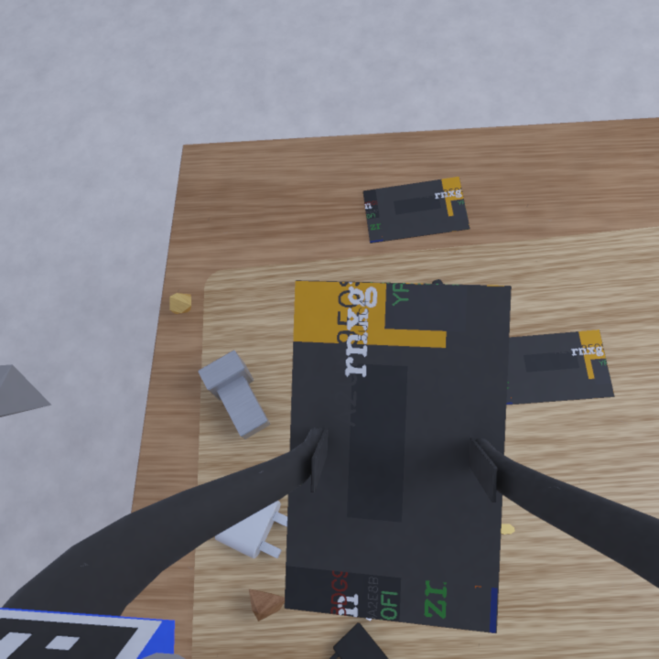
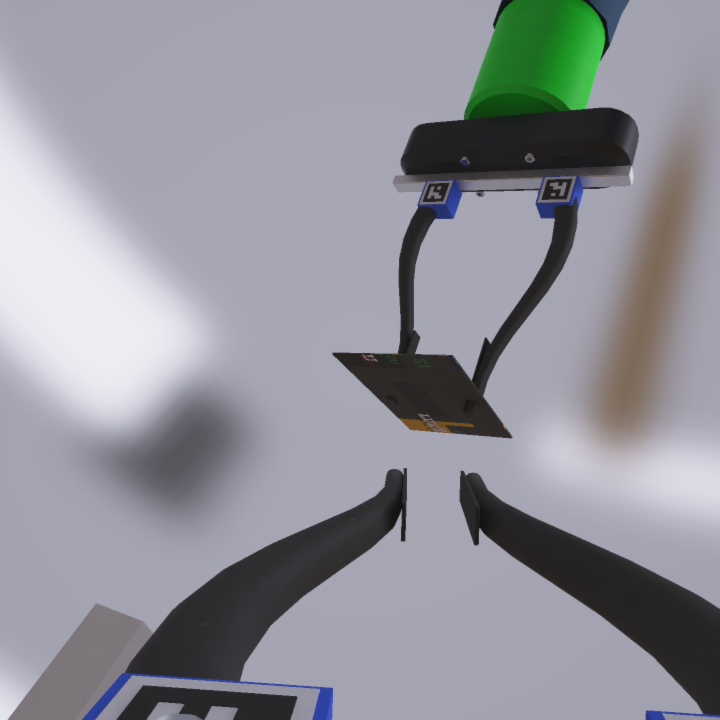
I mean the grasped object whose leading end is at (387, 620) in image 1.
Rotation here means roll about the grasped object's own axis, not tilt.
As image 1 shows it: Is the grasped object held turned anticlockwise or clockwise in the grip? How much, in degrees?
5.6° clockwise

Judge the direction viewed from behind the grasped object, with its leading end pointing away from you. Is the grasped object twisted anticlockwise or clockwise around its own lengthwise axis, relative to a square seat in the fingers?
clockwise
